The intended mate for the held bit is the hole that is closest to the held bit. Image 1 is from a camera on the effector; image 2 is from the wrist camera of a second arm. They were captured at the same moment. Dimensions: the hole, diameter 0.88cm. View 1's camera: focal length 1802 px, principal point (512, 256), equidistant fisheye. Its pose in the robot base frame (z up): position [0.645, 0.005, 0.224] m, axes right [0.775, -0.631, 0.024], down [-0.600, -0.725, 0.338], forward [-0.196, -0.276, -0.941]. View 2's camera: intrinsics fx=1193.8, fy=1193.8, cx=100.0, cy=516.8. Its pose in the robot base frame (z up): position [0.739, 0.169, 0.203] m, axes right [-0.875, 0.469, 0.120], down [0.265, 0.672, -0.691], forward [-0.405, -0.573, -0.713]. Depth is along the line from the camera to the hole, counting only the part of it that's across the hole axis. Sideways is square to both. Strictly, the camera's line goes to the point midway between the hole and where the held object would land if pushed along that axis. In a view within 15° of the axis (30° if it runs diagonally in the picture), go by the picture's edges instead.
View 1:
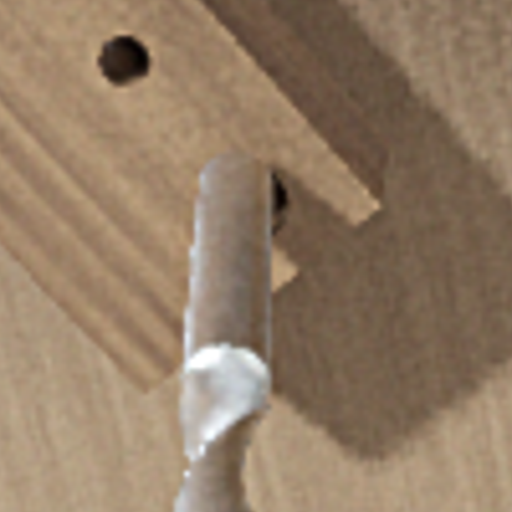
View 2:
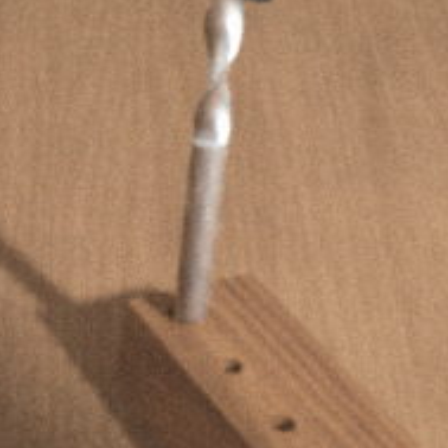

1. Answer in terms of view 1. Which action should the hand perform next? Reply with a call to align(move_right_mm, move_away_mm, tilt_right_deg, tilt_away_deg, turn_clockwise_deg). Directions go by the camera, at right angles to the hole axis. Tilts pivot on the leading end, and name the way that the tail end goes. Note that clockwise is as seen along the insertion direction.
align(2.6, 2.5, -8, -6, 0)
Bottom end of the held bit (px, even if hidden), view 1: (236, 180)
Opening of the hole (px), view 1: (251, 204)
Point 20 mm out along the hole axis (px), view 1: (230, 262)
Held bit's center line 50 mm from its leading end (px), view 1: (224, 419)
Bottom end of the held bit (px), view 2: (189, 316)
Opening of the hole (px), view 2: (184, 313)
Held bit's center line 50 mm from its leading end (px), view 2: (212, 116)
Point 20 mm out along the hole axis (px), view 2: (199, 245)
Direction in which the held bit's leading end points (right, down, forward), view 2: [-0.06, 0.80, 0.60]
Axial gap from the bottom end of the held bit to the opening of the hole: 1.7 mm
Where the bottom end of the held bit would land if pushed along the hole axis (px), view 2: (188, 321)
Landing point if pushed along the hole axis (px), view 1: (238, 176)

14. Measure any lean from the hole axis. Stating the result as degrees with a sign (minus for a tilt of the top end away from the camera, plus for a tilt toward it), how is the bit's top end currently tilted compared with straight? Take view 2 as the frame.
-8°

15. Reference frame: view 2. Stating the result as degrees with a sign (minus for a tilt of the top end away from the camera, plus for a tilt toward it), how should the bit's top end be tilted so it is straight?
+8°
